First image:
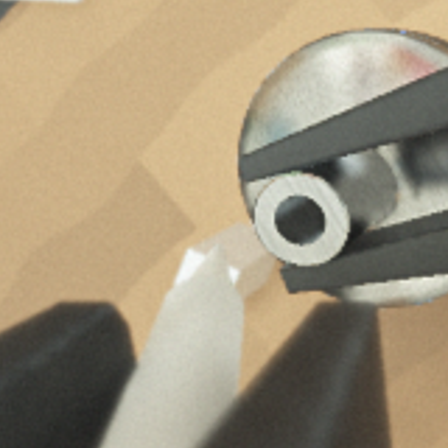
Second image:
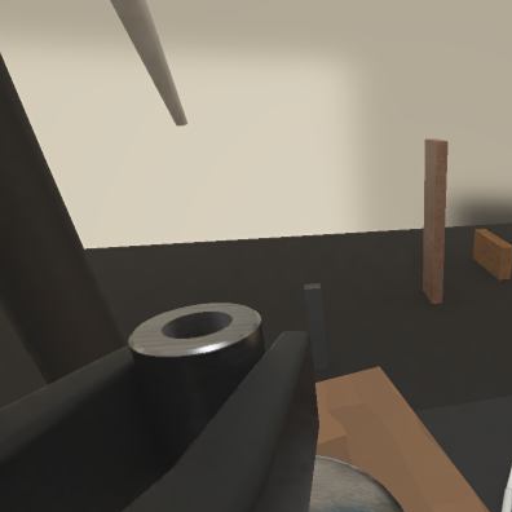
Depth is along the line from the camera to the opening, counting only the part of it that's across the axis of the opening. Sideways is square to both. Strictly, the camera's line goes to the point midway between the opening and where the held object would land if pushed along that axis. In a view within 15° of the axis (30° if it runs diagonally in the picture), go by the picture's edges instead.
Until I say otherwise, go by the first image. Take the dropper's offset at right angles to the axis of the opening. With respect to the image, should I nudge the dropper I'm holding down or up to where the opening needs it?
down

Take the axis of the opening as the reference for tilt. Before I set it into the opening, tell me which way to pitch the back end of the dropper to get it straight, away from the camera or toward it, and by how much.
Away from the camera by 19°

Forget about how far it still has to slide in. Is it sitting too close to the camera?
No

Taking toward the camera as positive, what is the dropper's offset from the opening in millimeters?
-2 mm

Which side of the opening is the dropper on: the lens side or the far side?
the far side
